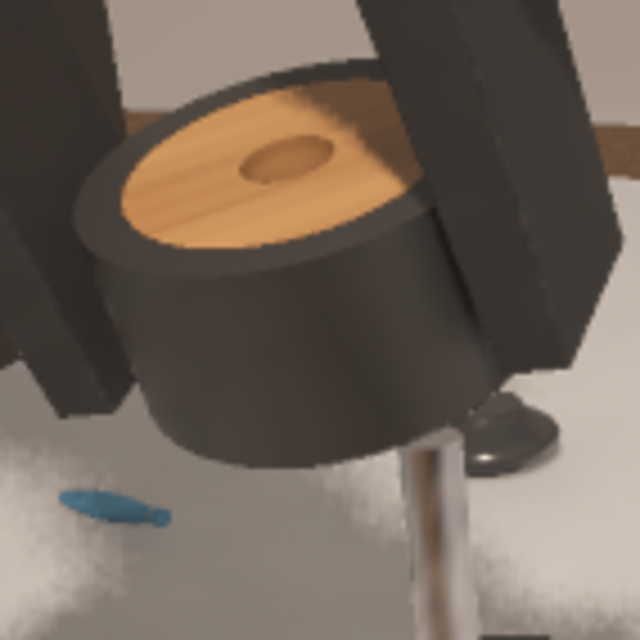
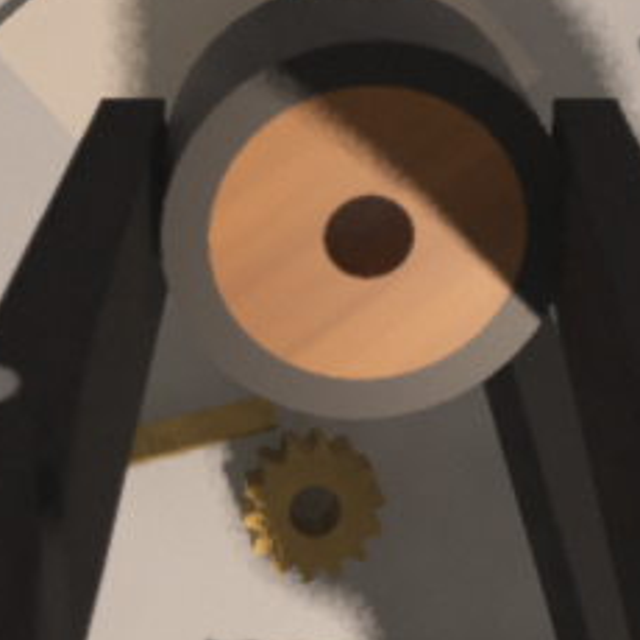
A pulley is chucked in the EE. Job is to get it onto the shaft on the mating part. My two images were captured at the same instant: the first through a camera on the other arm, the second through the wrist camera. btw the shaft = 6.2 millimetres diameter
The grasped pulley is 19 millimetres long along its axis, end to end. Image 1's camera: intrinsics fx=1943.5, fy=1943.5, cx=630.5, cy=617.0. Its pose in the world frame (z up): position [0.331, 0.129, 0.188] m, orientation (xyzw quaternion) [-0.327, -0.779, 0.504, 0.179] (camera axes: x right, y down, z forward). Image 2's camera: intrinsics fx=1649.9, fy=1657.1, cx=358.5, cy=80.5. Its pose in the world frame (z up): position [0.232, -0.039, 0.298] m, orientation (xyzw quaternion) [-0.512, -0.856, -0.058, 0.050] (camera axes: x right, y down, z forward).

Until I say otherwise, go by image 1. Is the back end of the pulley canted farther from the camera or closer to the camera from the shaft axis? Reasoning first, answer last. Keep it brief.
If it were straight, the pulley would be seen about 73° from end-on
It's seen about 60° from end-on
Its back end leans 73 - 60 = 13° closer to the camera, so its leading end points farther from the camera
So: closer
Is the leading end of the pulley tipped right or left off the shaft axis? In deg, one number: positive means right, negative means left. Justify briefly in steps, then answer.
Leading end at [348, 351]
10 mm back along its center line: [317, 254]
If it were straight, that would be at [335, 241]
The difference has a component of 18.6 px left
At about 11.57 px/mm, that's 18.6 / 11.57 = 1.6 mm
Its back end leans asin(1.6 / 10) = 9° that way, so its leading end points right
So: 9
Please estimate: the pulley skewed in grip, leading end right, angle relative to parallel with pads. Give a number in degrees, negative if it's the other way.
-6
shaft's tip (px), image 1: [428, 437]
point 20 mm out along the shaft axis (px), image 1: [407, 226]
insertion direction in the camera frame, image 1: [0.05, 0.90, 0.43]
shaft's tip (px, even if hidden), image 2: [378, 96]
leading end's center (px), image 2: [348, 155]
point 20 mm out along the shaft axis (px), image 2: [411, 109]
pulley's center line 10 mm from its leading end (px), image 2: [358, 195]
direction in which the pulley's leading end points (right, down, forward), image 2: [-0.10, -0.33, 0.94]
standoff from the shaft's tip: 9.9 mm
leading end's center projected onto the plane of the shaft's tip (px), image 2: [335, 147]
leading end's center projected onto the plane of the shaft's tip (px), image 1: [360, 454]
